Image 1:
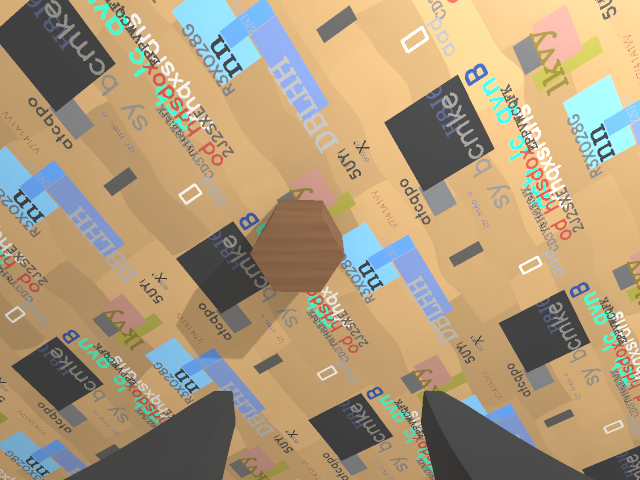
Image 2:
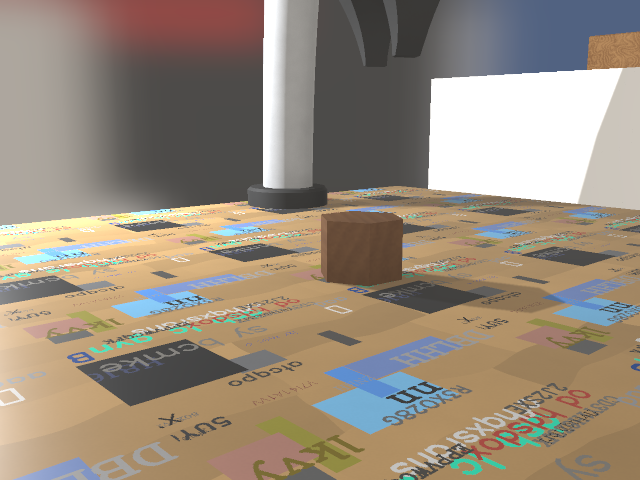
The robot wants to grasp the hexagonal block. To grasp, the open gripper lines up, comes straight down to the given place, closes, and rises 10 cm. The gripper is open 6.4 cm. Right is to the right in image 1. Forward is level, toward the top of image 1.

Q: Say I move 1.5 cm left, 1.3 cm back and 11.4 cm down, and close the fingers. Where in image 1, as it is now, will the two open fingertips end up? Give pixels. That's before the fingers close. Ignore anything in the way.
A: (252, 290) and (353, 290)

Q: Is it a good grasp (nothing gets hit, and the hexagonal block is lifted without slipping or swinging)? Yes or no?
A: No
